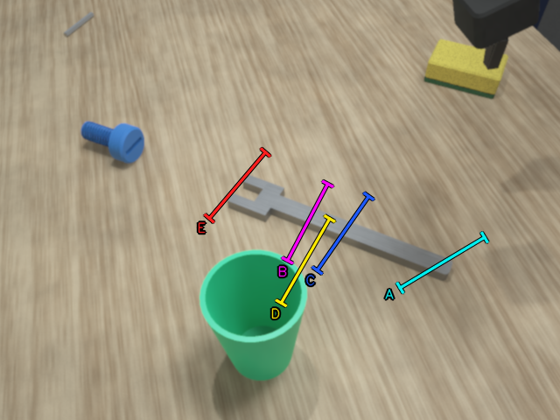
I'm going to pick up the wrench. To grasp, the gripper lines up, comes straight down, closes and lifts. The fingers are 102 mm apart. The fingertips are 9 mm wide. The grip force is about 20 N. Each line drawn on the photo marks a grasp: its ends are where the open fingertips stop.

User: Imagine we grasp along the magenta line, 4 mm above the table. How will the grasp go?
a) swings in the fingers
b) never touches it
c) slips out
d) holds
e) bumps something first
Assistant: d
